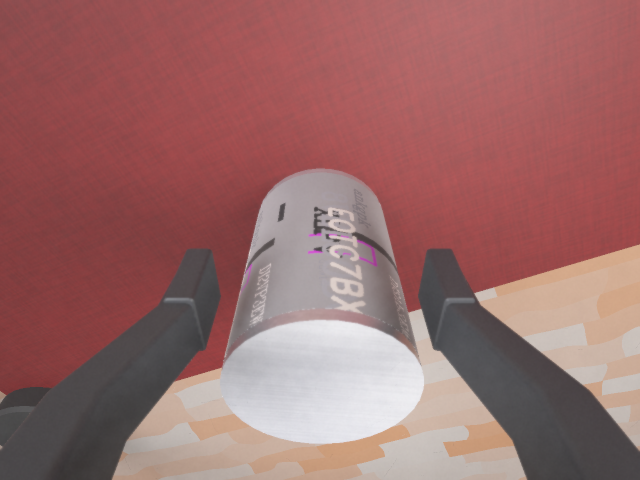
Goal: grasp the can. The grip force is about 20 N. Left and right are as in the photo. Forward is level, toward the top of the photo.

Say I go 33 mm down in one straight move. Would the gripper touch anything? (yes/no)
no
